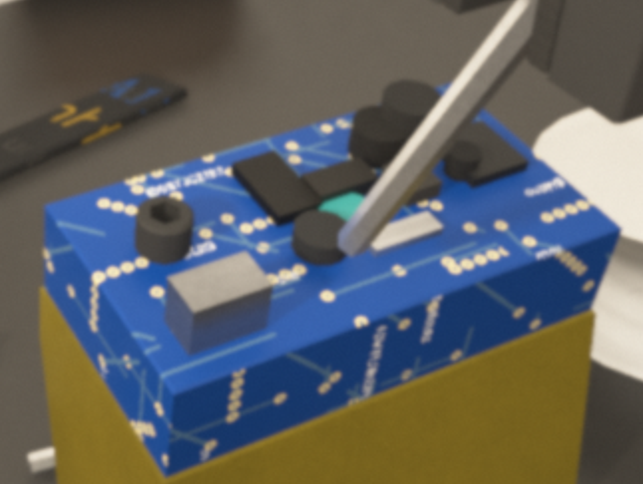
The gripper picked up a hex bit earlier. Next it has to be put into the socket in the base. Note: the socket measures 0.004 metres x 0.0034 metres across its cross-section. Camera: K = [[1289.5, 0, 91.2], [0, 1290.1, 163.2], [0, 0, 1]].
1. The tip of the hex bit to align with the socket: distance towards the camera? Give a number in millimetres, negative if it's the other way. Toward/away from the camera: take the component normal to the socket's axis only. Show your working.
Tip at (350, 244), socket at (165, 212)
Gap along the axis ≈ 6.5 mm
Pushed straight in, it lands at (341, 288)
Its miss has a component of 49.2 px towards the camera
Scale that way ≈ 6.11 px/mm
Offset = 49.2 / 6.11 = 8.1 mm
So: -8.1
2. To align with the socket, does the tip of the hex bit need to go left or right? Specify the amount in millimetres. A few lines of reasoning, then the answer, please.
Tip at (350, 244), socket at (165, 212)
Gap along the axis ≈ 6.5 mm
Pushed straight in, it lands at (341, 288)
Its miss has a component of 185.0 px right
Scale that way ≈ 9.05 px/mm
Offset = 185.0 / 9.05 = 20.4 mm
So: 20.4 mm left
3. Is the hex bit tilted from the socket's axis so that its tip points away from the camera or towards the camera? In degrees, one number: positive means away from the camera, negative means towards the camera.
15
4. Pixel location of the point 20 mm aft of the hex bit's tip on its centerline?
(433, 139)
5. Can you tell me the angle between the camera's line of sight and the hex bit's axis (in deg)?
38
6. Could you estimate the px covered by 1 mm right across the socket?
8.7
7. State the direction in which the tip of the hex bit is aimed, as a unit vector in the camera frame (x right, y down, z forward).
[-0.22, 0.53, 0.82]
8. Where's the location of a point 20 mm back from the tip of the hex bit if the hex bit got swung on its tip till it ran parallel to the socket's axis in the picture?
(382, 90)
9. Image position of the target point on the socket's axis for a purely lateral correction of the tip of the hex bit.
(168, 169)
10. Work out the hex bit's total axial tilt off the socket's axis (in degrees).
21
